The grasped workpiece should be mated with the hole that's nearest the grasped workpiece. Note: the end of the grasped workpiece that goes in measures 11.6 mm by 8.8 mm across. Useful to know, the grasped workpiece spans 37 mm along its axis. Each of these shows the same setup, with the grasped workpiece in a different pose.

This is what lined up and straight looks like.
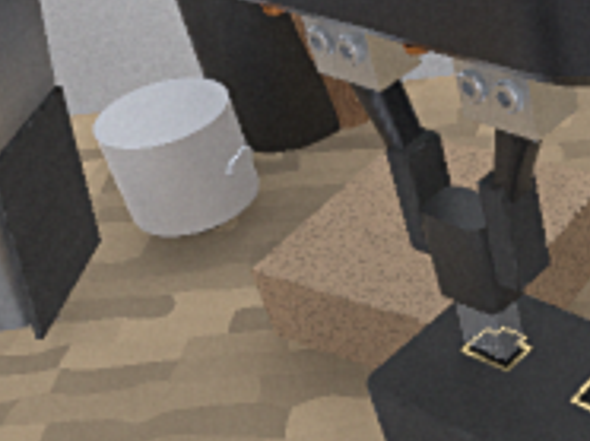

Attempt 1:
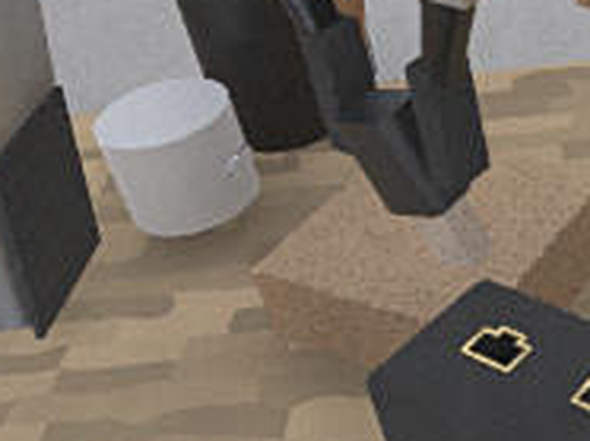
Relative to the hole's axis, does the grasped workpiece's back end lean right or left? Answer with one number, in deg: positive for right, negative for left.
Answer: -16.4
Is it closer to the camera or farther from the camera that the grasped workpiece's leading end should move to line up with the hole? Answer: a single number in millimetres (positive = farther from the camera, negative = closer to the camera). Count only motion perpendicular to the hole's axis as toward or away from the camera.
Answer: +4.5
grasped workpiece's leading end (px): (467, 256)
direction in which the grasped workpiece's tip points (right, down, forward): [0.41, 0.73, 0.54]

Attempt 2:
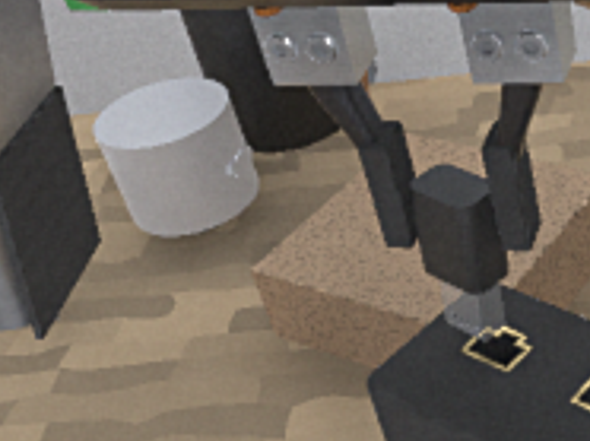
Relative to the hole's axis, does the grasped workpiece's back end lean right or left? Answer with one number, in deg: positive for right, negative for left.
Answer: +2.8
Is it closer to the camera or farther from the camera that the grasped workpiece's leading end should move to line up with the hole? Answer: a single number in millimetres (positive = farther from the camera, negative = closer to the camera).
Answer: -3.8
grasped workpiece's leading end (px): (476, 324)
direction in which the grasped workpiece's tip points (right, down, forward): [0.07, 0.78, 0.62]

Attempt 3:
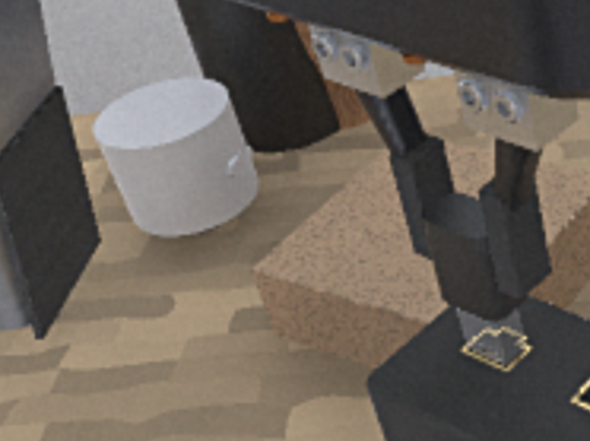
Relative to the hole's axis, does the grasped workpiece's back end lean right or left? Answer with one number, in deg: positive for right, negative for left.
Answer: -0.1
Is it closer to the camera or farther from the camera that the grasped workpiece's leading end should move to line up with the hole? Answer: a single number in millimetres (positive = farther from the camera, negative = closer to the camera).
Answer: 0.0
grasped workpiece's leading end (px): (496, 348)
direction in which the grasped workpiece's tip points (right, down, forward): [0.12, 0.76, 0.64]

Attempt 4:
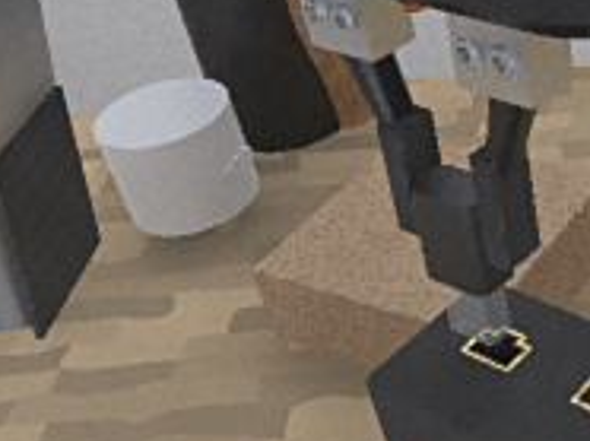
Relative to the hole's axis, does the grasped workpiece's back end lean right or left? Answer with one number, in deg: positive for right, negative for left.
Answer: +2.1
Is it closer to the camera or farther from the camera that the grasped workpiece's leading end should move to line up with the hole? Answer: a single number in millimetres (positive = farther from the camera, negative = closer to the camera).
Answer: +1.2
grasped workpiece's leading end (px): (481, 330)
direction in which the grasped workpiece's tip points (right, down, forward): [0.09, 0.79, 0.60]
